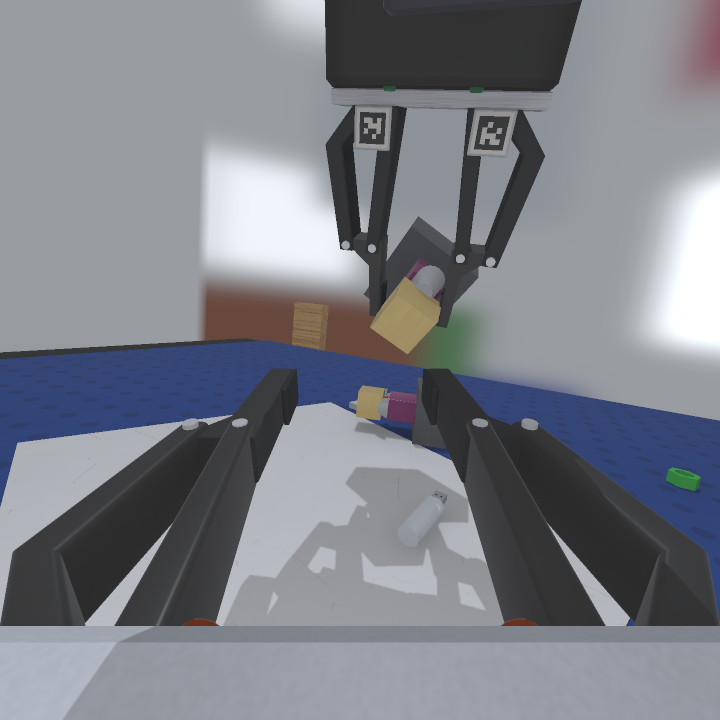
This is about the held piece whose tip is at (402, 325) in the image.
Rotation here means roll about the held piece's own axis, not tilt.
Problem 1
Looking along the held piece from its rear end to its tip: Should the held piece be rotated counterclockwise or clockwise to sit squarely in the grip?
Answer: clockwise
